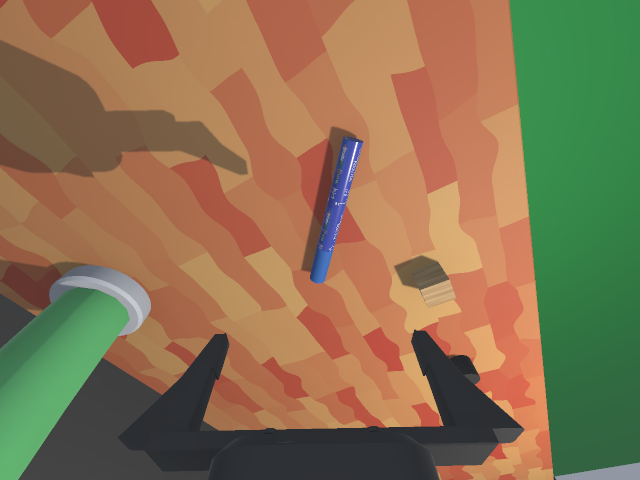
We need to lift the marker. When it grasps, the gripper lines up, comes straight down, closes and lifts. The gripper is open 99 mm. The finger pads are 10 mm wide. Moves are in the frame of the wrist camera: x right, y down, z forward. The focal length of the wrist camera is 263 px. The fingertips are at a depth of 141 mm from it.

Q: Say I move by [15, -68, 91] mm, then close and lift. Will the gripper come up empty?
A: Yes.
